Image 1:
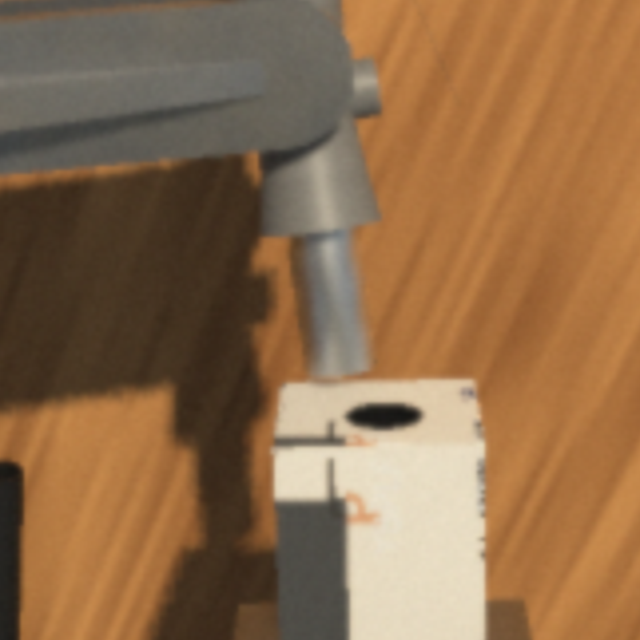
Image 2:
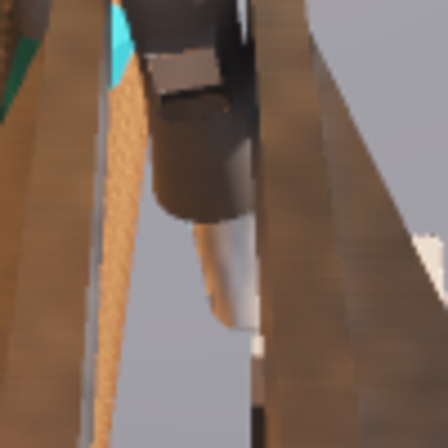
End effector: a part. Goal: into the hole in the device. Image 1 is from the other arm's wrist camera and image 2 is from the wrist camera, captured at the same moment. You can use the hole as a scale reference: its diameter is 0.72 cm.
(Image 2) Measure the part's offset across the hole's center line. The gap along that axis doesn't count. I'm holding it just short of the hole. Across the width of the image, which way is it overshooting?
To the left.

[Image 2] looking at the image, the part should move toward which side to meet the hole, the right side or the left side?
the right side

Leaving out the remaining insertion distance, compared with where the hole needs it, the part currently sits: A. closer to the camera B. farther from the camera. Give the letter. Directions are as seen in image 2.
A

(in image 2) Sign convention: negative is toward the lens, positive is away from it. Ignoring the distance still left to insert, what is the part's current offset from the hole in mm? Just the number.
-3.9

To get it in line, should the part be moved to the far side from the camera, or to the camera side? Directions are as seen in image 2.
To the far side from the camera, 3.9 mm.

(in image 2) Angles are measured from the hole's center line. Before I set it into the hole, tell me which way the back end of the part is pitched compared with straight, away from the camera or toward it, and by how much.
Toward the camera by 7°

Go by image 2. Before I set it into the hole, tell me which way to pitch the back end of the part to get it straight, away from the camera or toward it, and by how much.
Away from the camera by 7°

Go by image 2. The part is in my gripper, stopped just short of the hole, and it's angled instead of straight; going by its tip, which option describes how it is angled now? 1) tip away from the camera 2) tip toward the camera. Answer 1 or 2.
1

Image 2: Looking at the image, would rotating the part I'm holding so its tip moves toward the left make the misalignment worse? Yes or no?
No
